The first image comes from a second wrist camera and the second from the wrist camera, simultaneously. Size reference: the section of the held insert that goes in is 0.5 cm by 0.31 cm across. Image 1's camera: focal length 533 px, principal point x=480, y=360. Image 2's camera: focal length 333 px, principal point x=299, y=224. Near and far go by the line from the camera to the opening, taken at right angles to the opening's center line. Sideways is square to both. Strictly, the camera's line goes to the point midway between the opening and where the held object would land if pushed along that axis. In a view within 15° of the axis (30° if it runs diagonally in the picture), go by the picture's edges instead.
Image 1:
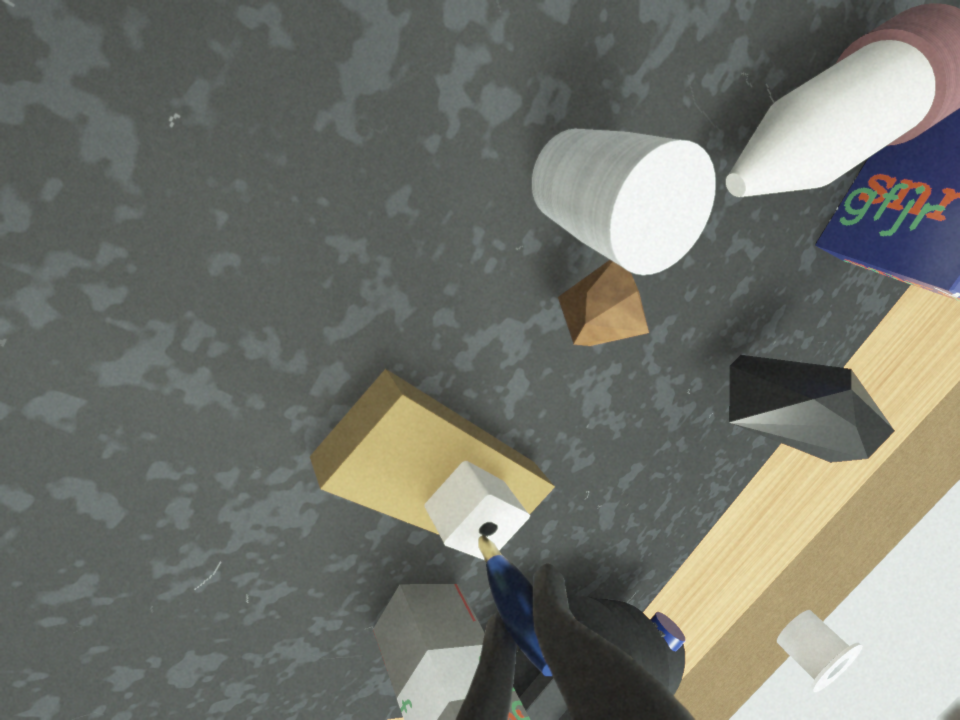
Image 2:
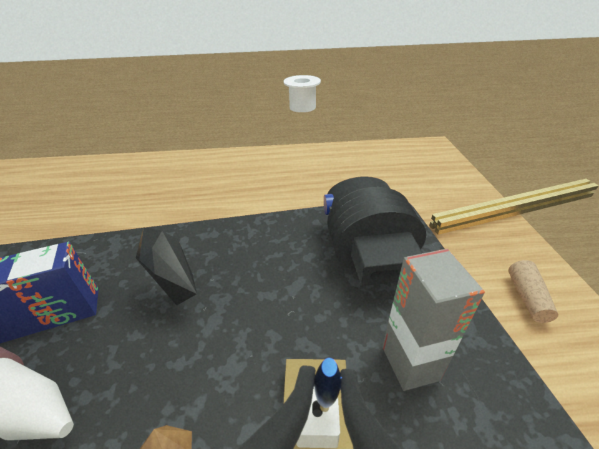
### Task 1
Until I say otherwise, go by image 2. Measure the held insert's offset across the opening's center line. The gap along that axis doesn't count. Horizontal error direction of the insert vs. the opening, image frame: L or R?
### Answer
R

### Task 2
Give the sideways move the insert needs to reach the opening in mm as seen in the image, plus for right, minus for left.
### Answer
-2.5 mm

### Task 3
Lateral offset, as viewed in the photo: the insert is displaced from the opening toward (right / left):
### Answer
Right

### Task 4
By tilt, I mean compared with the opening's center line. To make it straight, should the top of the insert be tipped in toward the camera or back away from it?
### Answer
It should be tipped 4 degrees back away from the camera.

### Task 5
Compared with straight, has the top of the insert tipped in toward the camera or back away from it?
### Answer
It has tipped 4 degrees in toward the camera.

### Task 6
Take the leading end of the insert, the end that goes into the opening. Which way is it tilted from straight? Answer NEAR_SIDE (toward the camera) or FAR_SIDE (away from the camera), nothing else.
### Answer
FAR_SIDE

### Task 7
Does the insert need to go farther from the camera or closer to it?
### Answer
Closer to the camera, by 0.7 mm.

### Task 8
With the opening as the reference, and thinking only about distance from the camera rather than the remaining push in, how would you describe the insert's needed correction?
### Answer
Closer to the camera
